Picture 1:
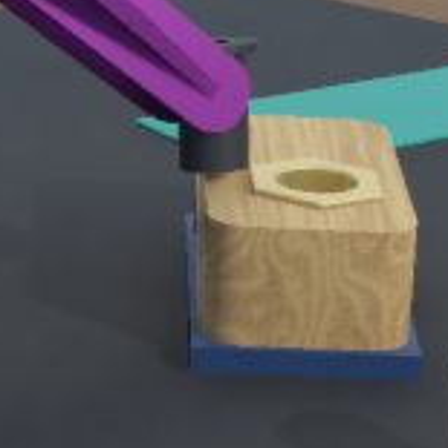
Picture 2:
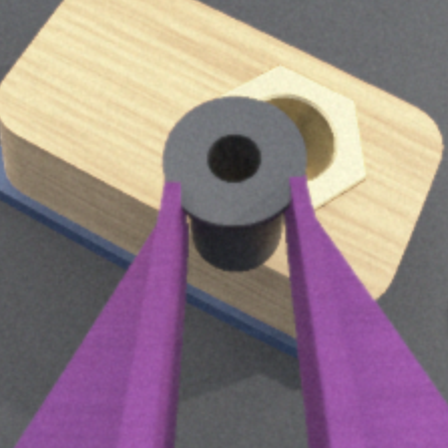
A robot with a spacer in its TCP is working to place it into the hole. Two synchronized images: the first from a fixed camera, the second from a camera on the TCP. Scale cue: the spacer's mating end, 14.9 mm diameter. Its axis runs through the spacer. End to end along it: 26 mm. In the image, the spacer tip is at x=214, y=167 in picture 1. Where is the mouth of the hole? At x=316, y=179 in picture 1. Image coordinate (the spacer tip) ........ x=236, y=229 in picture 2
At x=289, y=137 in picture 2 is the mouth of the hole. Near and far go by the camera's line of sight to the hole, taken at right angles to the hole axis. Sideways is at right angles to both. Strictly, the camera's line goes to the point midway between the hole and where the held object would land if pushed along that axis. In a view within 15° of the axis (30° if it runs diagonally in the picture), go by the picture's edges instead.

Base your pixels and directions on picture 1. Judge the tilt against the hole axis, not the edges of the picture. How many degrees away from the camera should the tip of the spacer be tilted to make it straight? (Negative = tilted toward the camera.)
9°
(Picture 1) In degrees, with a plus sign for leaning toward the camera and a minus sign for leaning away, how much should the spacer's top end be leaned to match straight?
+9°
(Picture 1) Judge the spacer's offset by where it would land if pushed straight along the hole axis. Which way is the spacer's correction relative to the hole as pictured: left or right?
Right
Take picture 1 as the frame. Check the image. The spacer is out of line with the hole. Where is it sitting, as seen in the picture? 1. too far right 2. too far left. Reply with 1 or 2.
2
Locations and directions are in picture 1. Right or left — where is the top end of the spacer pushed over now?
It is pushed over to the left.
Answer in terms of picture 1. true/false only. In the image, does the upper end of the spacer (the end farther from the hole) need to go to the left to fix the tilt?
false
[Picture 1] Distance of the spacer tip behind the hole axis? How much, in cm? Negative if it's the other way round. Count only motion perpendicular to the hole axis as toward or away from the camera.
-0.09
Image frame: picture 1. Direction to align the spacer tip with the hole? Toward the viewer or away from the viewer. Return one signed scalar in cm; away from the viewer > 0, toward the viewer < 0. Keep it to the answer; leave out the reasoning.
0.09
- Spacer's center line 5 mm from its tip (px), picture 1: x=214, y=143
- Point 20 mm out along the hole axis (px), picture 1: x=322, y=87
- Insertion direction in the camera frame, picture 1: [-0.06, 0.98, 0.17]
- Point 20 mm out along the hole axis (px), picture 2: x=315, y=77
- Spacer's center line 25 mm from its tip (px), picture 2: x=234, y=162
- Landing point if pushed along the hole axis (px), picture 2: x=235, y=233
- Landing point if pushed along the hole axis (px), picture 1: x=214, y=174
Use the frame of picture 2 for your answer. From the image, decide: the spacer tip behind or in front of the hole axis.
In front
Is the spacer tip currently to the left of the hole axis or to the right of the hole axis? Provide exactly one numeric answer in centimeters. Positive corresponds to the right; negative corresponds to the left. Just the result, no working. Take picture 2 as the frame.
-0.17
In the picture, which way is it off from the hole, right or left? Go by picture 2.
left
